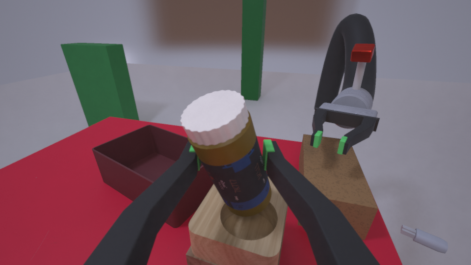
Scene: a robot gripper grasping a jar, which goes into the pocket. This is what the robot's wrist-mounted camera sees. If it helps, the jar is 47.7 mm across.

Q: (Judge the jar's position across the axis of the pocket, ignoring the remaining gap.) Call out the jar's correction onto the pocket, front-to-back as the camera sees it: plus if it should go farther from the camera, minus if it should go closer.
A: -16.4 mm

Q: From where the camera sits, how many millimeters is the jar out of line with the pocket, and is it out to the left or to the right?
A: 1.6 mm, to the left

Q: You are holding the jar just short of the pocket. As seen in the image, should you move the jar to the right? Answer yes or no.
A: Yes

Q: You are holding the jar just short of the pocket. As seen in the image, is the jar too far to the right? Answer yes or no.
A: No

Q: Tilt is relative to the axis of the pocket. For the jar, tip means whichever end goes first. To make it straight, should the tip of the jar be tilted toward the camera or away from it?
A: The tip should be tilted 16° toward the camera.

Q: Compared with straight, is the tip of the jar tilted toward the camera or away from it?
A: The tip is tilted 16° away from the camera.

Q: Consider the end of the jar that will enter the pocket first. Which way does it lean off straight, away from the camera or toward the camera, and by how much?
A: Away from the camera, 16°

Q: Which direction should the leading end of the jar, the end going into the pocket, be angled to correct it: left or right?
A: left
